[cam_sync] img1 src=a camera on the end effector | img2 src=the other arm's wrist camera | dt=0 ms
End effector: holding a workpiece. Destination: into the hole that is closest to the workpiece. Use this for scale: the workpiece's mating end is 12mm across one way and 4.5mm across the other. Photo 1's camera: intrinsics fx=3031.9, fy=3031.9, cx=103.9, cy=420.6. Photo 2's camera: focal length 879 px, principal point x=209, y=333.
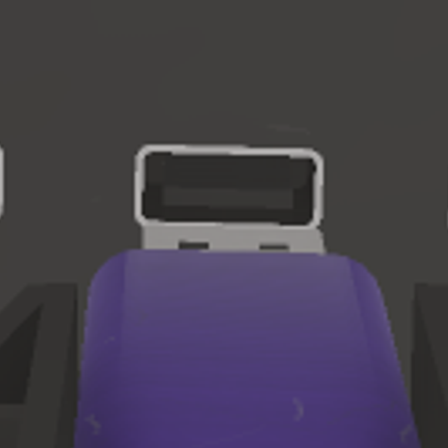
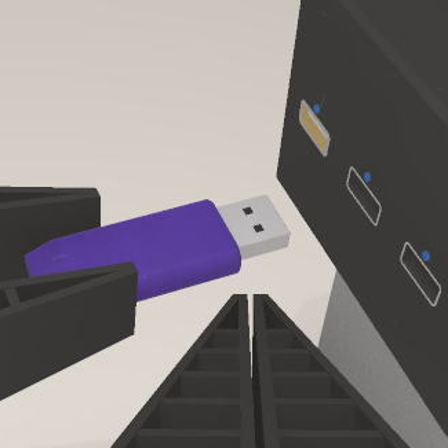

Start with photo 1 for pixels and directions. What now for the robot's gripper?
It's lined up and straight, so slide it straight in.
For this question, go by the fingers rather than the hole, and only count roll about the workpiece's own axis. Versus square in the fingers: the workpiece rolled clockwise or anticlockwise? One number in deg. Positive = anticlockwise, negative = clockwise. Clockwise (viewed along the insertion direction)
-2
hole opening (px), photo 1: x=228, y=188
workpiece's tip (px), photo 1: x=231, y=258
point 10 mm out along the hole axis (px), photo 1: x=230, y=221
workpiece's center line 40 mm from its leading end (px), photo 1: x=245, y=439
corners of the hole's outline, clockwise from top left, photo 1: x=143, y=151, x=316, y=156, x=313, y=225, x=141, y=220
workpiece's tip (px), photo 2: x=277, y=220
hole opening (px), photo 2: x=363, y=196
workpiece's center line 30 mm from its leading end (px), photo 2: x=141, y=257
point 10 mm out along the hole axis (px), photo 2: x=322, y=207
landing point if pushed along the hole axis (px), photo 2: x=363, y=196
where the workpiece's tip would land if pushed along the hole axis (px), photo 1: x=226, y=187
